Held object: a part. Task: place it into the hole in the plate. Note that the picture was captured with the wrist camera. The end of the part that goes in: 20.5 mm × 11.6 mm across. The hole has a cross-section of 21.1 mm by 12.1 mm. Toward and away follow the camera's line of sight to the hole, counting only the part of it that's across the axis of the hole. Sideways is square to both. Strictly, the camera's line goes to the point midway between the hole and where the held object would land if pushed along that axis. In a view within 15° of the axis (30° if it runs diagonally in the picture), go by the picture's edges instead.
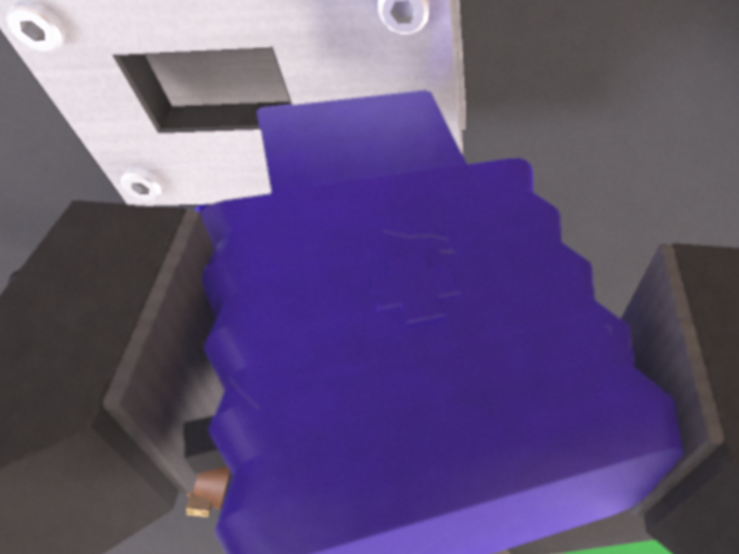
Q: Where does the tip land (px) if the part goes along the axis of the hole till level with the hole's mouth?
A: (360, 84)
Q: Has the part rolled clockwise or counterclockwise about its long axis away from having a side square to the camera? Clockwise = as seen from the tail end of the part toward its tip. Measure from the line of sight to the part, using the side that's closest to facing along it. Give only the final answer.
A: clockwise
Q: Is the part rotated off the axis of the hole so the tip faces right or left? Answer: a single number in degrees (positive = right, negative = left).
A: -16
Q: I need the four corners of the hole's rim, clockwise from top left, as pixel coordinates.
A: (116, 57), (270, 50), (296, 125), (159, 131)
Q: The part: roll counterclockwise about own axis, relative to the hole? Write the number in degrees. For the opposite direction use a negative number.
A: -8
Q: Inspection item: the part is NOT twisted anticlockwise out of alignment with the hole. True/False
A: True
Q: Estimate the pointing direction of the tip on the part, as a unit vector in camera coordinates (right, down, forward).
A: [-0.30, -0.74, 0.60]
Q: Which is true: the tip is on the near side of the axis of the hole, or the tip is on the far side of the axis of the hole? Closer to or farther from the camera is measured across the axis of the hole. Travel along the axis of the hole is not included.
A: near side
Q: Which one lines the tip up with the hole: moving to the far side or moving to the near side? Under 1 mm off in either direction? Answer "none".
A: far side
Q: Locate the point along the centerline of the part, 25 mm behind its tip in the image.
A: (396, 283)
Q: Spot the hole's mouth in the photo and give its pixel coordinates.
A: (211, 93)
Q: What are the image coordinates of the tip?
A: (349, 137)
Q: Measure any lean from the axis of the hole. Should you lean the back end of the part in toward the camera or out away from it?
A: away
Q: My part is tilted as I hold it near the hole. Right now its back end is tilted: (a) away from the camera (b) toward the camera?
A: b
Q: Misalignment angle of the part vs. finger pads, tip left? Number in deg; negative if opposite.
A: +19
